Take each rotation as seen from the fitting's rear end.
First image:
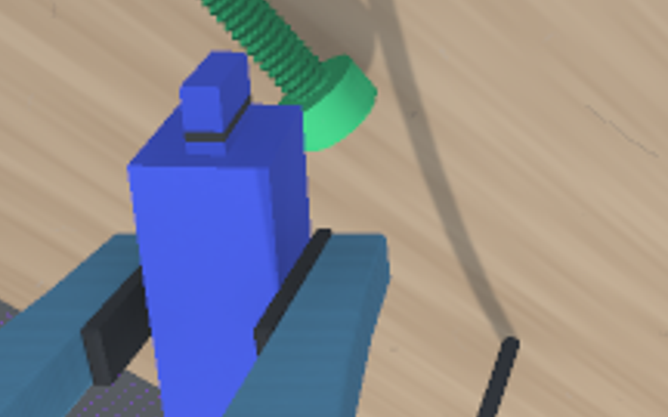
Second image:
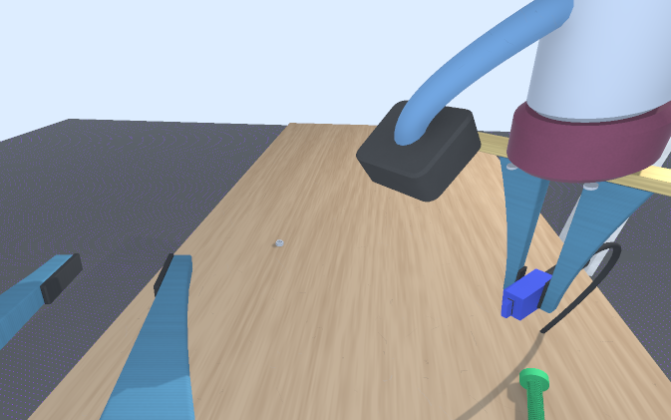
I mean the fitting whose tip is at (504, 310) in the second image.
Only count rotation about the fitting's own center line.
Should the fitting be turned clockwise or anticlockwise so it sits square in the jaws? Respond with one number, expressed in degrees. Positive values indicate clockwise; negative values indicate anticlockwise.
-5.8
